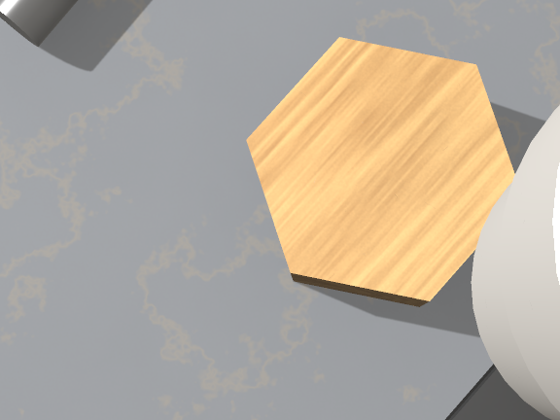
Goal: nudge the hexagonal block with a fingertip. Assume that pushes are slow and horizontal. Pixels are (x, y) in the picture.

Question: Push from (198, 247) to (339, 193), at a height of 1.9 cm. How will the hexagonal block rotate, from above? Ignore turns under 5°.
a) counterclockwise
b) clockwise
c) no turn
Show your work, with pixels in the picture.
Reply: In the picture, it goes mostly right.
The center of mass is at (381, 177).
The push's line passes through the center of mass.
Pushing right, through the center of mass, slides it with almost no turn.
Answer: c
